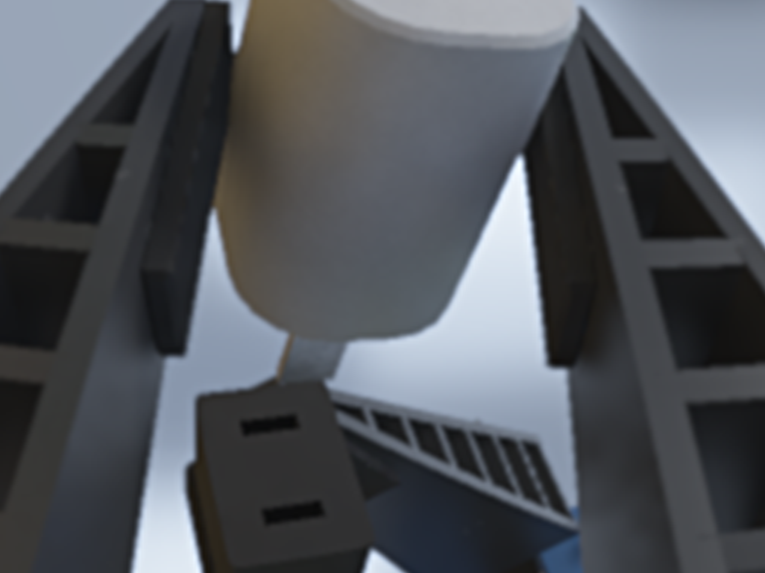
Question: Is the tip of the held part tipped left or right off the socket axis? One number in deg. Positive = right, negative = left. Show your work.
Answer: Tip at (292, 333)
30 mm back along its center line: (358, 139)
If it were straight, that would be at (315, 139)
The difference has a component of 42.6 px right
At about 10.54 px/mm, that's 42.6 / 10.54 = 4.0 mm
Its tail end leans asin(4.0 / 30) = 8° that way, so its tip points left
Answer: -8
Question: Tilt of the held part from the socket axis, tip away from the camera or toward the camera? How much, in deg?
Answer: 2 degrees toward
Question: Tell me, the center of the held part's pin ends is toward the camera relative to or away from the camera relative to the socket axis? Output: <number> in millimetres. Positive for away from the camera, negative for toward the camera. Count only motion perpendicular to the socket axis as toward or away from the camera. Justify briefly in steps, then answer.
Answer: Tip at (292, 333), socket at (281, 467)
Gap along the axis ≈ 15.2 mm
Pushed straight in, it lands at (283, 406)
Its miss has a component of 61.6 px away from the camera
Scale that way ≈ 6.75 px/mm
Offset = 61.6 / 6.75 = 9.1 mm
Answer: 9.1
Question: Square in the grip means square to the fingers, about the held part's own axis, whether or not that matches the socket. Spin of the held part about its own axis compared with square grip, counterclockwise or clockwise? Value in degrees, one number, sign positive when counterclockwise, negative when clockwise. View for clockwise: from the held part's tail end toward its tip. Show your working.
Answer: Across its tip, its midline runs from (265, 333) to (318, 332)
Square in the fingers, that would run from (264, 327) to (319, 338)
So it's rolled about 16° counterclockwise
Answer: 16
